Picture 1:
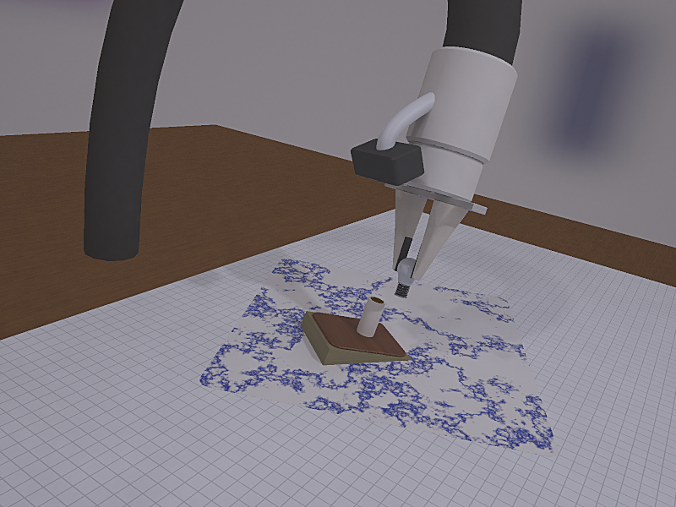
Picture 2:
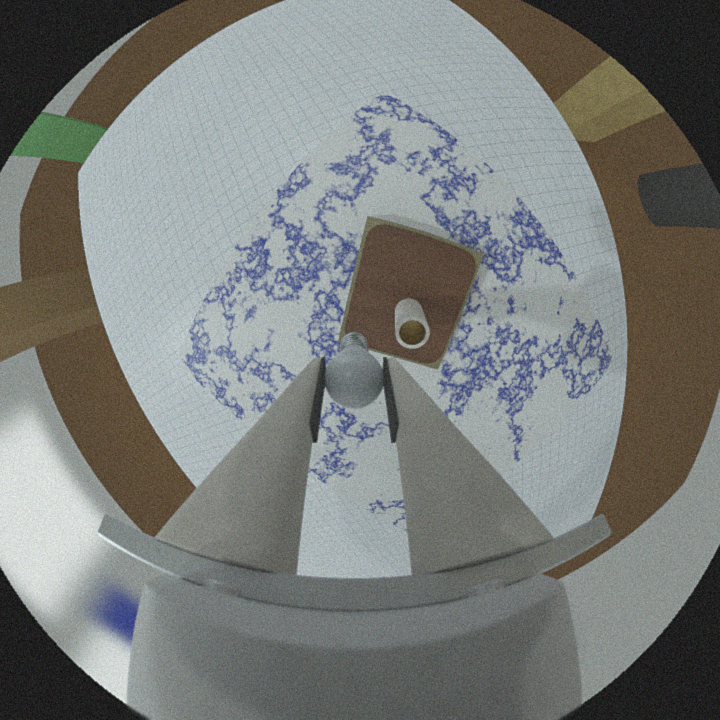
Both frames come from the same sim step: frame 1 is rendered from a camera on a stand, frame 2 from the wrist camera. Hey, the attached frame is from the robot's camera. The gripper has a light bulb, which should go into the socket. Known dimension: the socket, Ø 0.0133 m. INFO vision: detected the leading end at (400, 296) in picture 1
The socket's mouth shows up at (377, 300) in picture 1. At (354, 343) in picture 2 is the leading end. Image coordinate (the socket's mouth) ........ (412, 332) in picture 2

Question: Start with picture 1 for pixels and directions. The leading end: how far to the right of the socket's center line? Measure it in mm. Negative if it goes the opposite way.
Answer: 18.3
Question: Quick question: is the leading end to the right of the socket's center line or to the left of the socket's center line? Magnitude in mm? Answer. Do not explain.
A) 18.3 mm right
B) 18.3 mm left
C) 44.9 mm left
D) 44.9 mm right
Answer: A
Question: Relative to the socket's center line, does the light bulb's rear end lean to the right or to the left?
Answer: Left
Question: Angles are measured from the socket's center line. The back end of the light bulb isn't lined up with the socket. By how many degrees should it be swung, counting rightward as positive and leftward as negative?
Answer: +2.8°
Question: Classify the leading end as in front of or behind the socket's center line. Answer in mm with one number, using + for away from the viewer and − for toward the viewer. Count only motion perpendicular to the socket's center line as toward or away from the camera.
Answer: -18.9
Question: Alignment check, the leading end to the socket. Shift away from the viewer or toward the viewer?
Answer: Away
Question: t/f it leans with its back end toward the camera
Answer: false
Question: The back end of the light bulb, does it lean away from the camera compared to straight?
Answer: Yes
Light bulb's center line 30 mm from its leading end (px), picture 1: (410, 264)
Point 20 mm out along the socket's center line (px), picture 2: (415, 351)
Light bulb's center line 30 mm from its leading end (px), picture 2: (354, 387)
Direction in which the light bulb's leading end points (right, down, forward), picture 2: [0.00, -0.57, 0.82]
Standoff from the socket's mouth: 17.4 mm
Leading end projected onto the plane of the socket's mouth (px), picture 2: (359, 329)
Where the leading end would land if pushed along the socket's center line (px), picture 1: (393, 313)
